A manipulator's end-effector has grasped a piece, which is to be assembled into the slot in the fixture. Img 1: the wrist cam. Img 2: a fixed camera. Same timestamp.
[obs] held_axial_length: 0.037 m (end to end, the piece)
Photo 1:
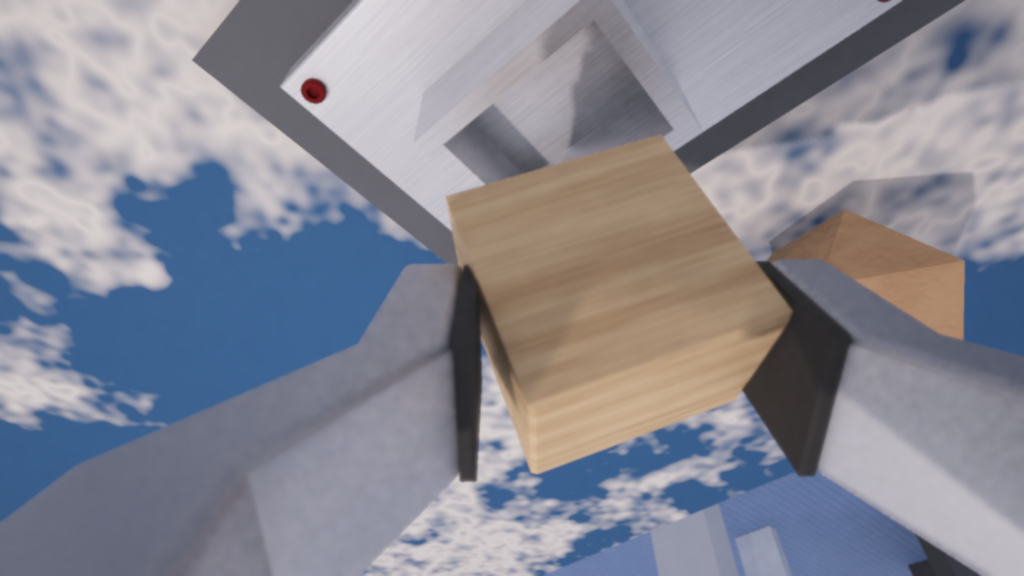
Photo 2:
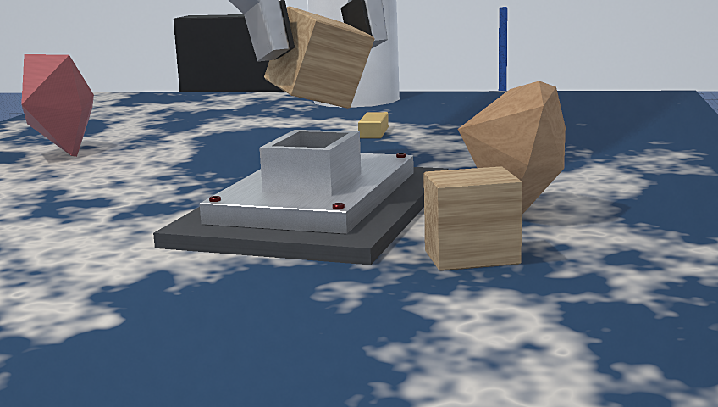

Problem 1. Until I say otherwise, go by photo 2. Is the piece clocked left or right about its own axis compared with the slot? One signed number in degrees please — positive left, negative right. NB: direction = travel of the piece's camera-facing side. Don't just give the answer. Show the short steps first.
Across its leading end, its midline runs from (278, 87) to (334, 100)
Matched to the slot, that would run from (294, 95) to (318, 92)
So it's rolled about 36° left
Final answer: 36
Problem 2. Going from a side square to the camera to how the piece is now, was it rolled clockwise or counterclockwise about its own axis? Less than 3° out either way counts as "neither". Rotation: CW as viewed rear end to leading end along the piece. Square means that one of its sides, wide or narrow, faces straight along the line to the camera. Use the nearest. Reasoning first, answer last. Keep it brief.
Across its leading end, its midline runs from (278, 87) to (334, 100)
Square to the camera, that would run from (273, 82) to (339, 105)
So it's rolled about 36° counterclockwise
Final answer: Counterclockwise
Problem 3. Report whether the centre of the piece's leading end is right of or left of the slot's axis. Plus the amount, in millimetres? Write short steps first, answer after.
Leading end at (306, 93), slot at (311, 139)
Gap along the axis ≈ 23.2 mm
Pushed straight in, it lands at (309, 140)
Its miss has a component of 2.1 px left
Scale that way ≈ 2.01 px/mm
Offset = 2.1 / 2.01 = 1.0 mm
Final answer: Left, 1.0 mm
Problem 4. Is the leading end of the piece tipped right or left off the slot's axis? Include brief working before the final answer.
Leading end at (306, 93)
30 mm back along its center line: (326, 35)
If it were straight, that would be at (303, 31)
The difference has a component of 23.0 px right
At about 2.09 px/mm, that's 23.0 / 2.09 = 11.0 mm
Its rear end leans asin(11.0 / 30) = 22° that way, so its leading end points left
Final answer: Left
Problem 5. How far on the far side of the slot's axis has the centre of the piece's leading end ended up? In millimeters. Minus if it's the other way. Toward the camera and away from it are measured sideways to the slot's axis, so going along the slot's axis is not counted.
-3.2
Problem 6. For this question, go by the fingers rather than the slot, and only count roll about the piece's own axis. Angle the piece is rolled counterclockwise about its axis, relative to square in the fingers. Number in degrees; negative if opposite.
3
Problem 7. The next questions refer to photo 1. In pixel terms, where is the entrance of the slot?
(557, 137)
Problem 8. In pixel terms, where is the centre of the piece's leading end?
(553, 217)
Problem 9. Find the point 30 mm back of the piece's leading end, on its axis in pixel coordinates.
(629, 363)
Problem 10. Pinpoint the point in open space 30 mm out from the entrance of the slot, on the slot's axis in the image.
(571, 230)
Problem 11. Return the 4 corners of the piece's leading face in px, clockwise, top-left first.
(449, 194), (653, 136), (633, 234), (466, 287)
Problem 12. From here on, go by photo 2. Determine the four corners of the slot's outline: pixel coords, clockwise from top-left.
(270, 146), (299, 131), (349, 132), (324, 147)
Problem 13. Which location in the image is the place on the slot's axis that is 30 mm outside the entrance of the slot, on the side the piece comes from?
(308, 79)
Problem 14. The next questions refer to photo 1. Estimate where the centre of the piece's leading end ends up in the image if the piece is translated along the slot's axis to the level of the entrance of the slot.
(545, 147)
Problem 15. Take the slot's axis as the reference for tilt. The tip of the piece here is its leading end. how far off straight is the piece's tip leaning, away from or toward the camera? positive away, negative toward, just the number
-14°
